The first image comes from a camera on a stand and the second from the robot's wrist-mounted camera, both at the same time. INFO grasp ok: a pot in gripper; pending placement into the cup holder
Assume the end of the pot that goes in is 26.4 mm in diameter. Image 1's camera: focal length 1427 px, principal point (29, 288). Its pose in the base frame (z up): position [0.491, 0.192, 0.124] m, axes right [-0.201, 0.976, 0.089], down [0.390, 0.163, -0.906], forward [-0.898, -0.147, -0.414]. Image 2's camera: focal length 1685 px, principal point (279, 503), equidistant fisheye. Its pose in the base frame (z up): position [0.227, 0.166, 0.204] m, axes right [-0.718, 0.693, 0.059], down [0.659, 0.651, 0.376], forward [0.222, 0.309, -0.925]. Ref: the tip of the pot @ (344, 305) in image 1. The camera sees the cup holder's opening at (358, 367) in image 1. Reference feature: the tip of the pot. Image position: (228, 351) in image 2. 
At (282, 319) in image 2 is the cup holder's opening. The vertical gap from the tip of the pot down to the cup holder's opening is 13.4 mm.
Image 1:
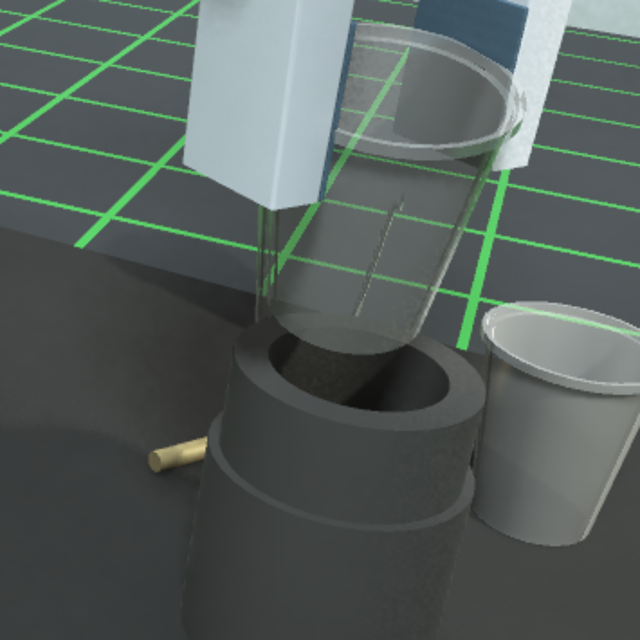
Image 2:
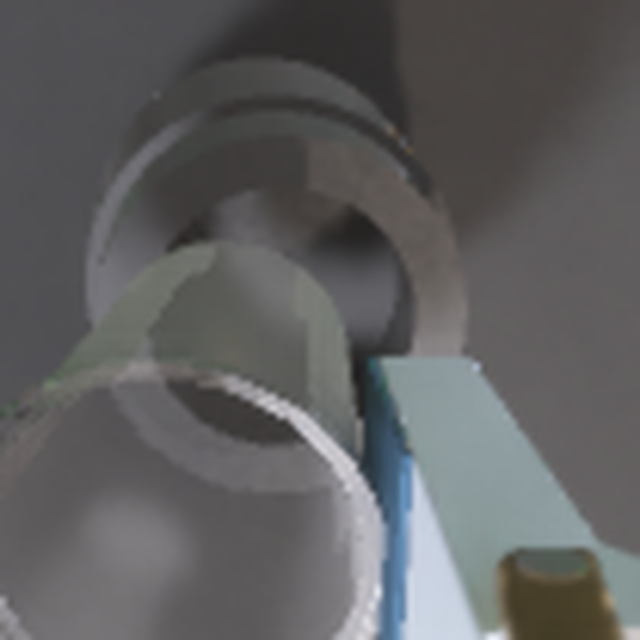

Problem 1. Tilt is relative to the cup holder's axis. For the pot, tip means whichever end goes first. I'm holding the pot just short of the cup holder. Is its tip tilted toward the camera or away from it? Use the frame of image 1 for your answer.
Away from the camera.
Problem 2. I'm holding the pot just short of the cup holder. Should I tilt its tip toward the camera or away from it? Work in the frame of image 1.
Toward the camera.
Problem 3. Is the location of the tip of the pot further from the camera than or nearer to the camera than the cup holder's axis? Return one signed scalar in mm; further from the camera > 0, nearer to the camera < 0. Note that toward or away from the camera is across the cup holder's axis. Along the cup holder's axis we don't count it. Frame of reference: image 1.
-5.1
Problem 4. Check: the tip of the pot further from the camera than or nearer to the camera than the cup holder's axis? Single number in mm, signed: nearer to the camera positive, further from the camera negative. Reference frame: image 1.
5.1
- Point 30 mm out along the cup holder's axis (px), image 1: (391, 210)
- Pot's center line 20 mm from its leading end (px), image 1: (366, 207)
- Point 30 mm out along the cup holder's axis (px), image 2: (299, 399)
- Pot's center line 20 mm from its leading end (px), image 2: (203, 437)
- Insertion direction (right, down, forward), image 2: [-0.06, -0.38, 0.92]
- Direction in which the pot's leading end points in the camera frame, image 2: [0.10, -0.51, 0.85]
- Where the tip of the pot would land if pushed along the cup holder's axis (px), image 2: (225, 318)
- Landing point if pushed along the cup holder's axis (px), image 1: (330, 374)
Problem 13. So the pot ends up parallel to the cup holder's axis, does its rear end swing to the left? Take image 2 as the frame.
No
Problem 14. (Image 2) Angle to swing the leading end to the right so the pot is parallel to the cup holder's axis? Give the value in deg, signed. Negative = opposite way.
-10.2
